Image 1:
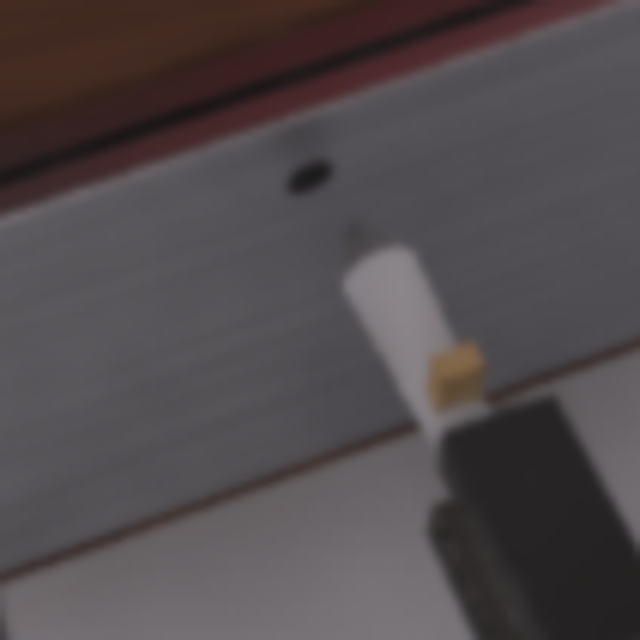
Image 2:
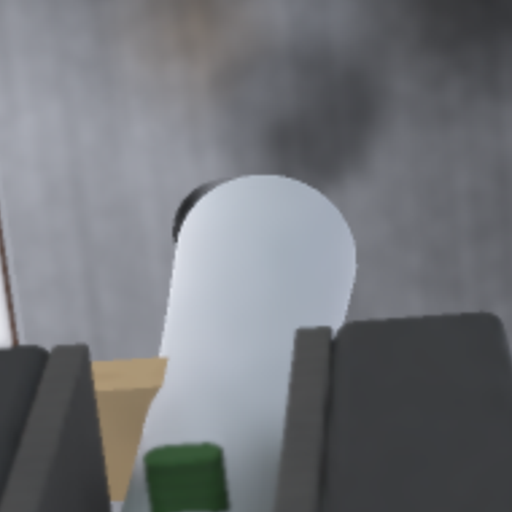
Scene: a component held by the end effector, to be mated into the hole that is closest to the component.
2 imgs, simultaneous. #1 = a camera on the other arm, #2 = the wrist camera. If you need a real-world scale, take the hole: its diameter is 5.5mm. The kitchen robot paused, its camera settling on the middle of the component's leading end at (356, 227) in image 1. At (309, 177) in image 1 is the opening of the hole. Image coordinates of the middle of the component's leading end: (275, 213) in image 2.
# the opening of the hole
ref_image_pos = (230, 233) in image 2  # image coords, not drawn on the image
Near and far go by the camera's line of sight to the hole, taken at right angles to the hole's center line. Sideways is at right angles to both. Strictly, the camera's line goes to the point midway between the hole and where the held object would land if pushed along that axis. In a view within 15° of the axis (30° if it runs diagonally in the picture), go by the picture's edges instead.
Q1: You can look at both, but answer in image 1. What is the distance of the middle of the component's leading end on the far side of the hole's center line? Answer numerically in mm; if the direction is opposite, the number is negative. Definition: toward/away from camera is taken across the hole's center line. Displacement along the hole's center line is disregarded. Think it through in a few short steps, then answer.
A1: Image 1: tip at (356, 227), hole at (309, 177)
Image 2: tip at (275, 213), hole at (230, 233)
Let g be the gap along the axis, d the offset away from image 1's camera, and s the offset to the right in image 1
s ≈ 1.7 mm
In image 1 it looks 6.8 mm out along the axis: 0.85 g + 0.53 d = 6.8
In image 2 it looks 1.8 mm across the axis (right is positive): 0.81 d - 0.59 s = 1.8
Solving: g = 5.8 mm, d = 3.5 mm
So: +3.5
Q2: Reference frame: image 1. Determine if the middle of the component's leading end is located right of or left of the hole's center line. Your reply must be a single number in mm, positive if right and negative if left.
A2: +1.7
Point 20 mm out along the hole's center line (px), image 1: (391, 329)
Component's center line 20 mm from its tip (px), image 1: (436, 382)
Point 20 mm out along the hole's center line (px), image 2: (194, 388)
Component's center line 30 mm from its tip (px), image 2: (220, 496)
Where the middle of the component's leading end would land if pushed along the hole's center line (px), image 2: (282, 175)
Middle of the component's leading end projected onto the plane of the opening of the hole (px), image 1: (332, 184)
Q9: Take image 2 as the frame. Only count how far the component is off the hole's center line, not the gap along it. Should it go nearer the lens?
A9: No
